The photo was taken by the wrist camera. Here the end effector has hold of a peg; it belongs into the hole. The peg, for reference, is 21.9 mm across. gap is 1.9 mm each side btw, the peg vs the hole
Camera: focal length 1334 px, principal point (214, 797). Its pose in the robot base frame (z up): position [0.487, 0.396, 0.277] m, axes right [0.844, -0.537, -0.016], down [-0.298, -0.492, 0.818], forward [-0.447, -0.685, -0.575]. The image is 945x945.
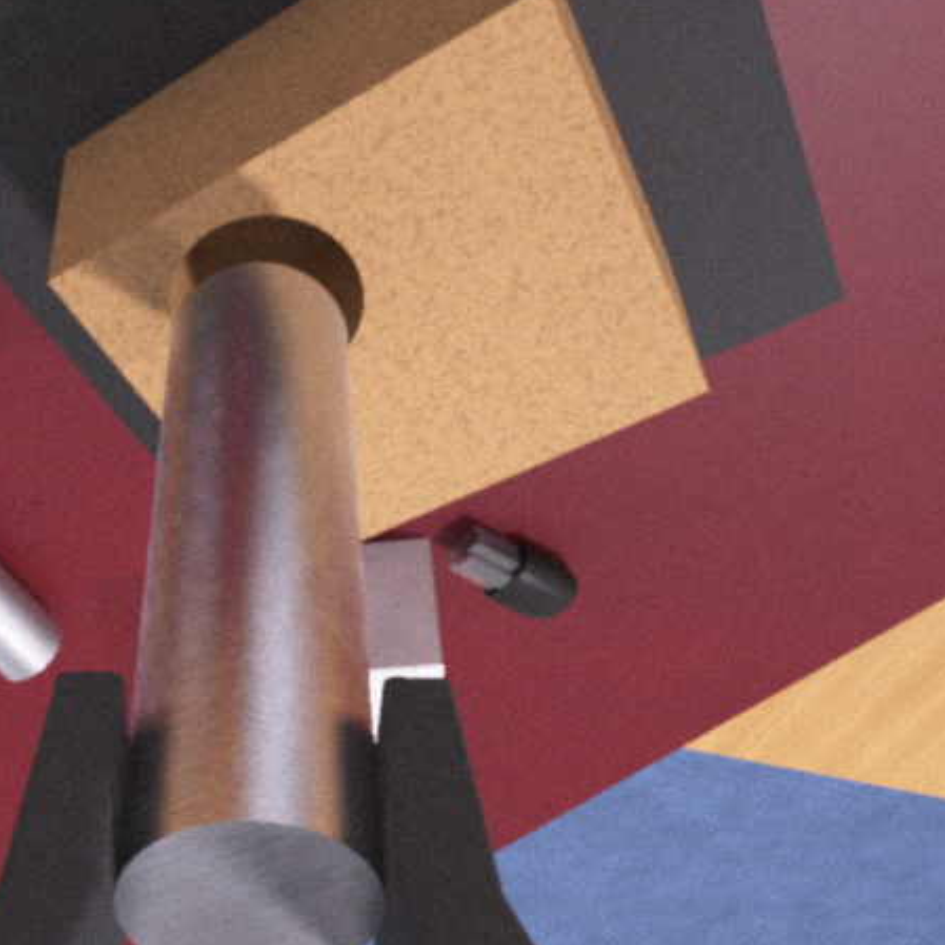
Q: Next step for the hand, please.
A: Swing the peg's rear end 6° away from the viewer, pivoting on its tip. Shift the peg 3.9 mm away from the viewer. Then guide it straight in.
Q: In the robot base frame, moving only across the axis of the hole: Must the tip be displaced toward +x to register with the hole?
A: no
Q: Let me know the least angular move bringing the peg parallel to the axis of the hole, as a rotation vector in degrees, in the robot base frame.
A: [6, -3, 0]
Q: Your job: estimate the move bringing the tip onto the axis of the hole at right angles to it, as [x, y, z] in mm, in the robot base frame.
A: [-1.1, -3.8, 0.0]
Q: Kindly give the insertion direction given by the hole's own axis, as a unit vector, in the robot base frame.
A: [0.00, 0.00, -1.00]
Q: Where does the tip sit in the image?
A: (258, 347)
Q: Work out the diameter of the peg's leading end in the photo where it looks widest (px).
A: 177
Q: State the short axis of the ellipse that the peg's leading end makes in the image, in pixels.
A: 161
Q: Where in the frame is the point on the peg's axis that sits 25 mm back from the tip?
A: (256, 467)
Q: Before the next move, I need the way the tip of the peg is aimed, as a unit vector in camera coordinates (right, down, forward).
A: [0.03, -0.75, 0.66]
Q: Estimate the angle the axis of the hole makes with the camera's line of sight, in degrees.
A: 35
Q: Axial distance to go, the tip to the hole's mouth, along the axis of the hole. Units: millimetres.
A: 14.0 mm
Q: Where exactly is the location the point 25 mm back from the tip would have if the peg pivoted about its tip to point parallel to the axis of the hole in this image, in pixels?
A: (259, 486)
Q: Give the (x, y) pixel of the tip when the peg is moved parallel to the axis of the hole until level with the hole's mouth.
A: (258, 280)
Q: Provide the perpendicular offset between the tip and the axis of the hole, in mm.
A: 4.0
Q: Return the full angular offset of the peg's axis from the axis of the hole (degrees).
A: 6
